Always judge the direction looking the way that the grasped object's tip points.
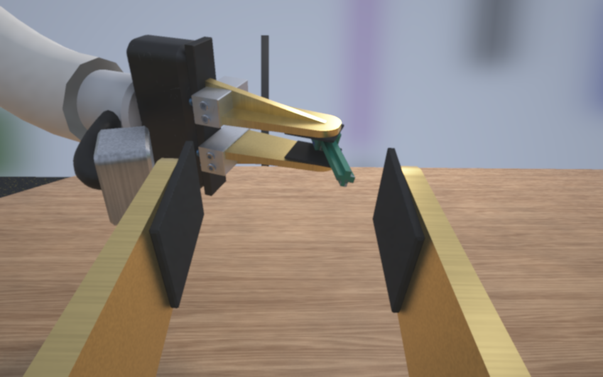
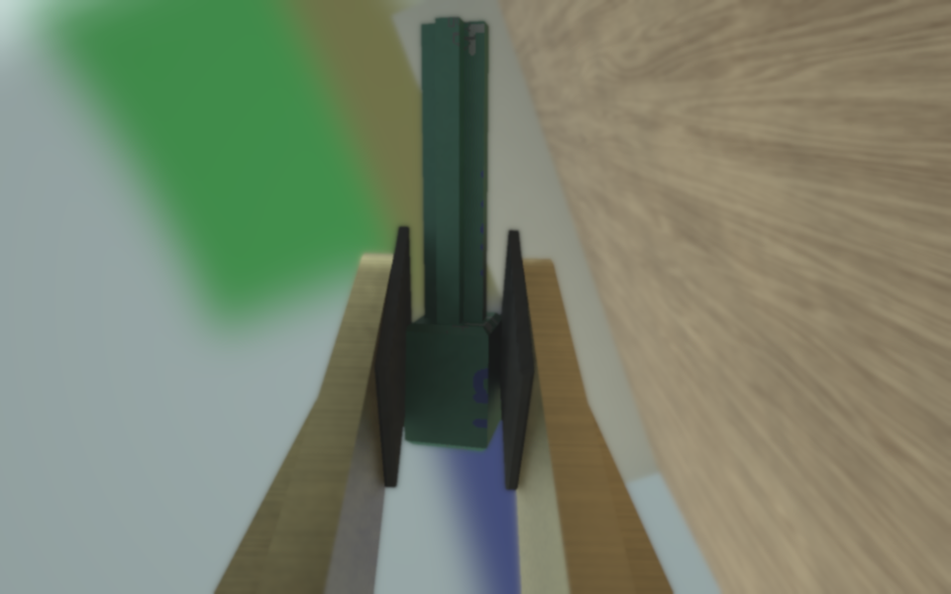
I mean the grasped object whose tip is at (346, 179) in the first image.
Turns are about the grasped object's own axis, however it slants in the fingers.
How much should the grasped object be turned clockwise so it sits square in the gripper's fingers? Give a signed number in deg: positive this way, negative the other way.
14
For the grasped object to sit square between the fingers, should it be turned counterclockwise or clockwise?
Clockwise
